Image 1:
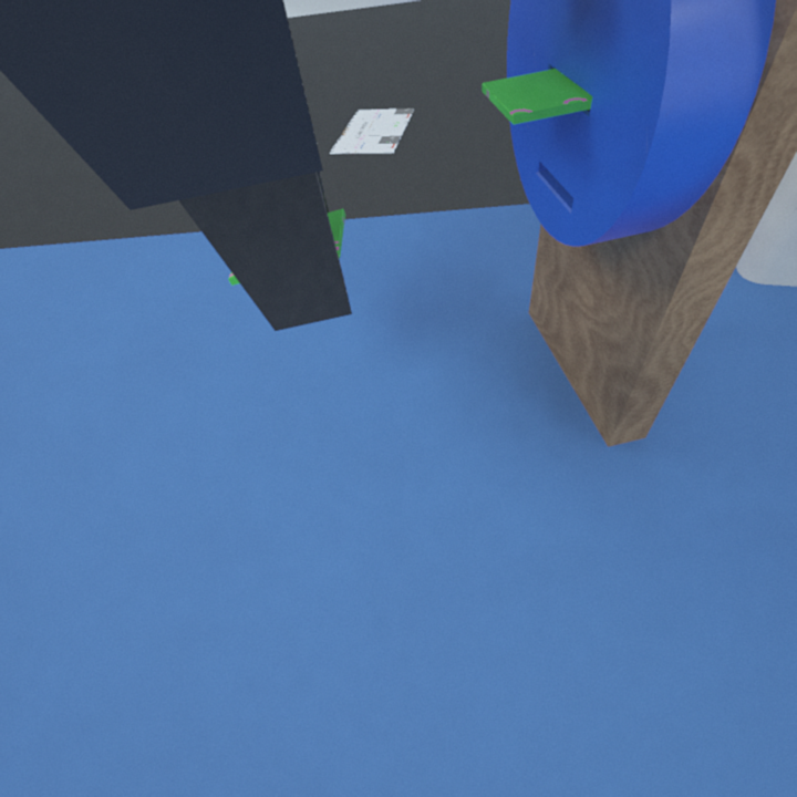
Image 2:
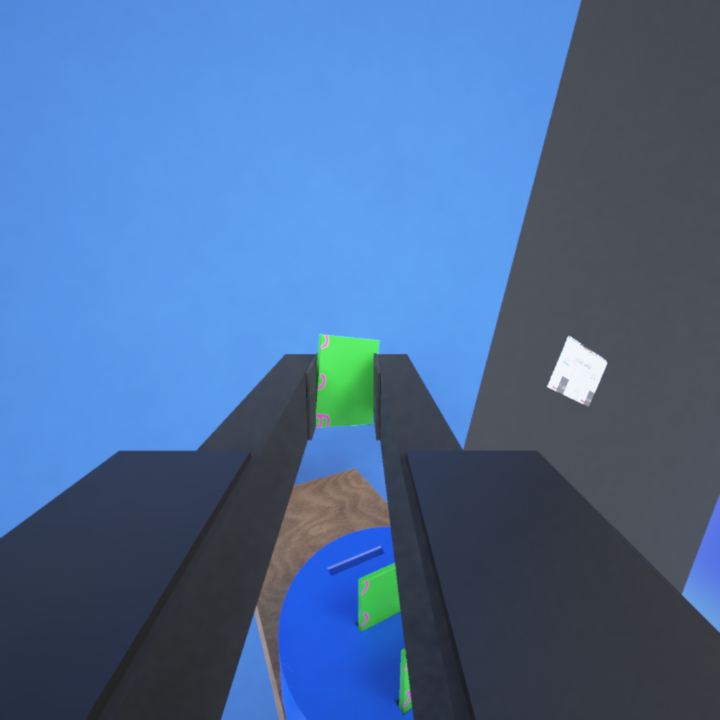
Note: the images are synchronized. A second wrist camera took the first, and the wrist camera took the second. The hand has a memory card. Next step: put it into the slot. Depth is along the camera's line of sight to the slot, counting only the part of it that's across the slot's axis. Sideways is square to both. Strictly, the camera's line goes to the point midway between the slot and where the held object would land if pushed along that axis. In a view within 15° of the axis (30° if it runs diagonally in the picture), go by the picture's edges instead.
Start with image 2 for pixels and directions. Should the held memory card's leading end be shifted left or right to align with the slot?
Right
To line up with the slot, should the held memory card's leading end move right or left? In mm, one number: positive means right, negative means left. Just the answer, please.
5
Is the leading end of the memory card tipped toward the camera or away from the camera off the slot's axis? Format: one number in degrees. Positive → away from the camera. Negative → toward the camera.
-12
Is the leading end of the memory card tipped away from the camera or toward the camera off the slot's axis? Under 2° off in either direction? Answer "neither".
Toward
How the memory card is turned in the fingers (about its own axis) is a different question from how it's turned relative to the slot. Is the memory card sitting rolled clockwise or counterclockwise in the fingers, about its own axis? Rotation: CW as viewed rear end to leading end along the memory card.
Counterclockwise
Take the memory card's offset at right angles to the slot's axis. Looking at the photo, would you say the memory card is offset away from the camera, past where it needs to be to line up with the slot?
No
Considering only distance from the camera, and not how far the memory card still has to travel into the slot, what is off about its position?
It is too close to the camera
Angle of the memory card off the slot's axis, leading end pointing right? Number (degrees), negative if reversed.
-5
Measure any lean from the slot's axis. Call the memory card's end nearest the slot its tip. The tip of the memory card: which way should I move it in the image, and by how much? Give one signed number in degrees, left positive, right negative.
-5°
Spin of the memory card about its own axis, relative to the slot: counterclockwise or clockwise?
Counterclockwise
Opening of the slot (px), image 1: [553, 184]
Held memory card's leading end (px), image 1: [342, 231]
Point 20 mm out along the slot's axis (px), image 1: [489, 198]
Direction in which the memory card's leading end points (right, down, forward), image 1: [0.97, -0.19, -0.18]
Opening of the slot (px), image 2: [357, 560]
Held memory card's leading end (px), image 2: [343, 425]
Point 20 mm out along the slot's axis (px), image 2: [357, 520]
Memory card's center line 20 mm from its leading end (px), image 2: [348, 370]
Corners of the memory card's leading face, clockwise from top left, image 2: [312, 426], [369, 423], [372, 424], [314, 428]
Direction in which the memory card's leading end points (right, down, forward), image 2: [-0.08, 1.00, 0.03]
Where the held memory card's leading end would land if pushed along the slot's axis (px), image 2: [345, 572]
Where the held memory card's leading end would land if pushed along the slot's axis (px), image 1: [565, 184]
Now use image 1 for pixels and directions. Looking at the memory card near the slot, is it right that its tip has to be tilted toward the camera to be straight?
No
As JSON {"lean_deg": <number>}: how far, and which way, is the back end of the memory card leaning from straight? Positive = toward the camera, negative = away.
{"lean_deg": -13}
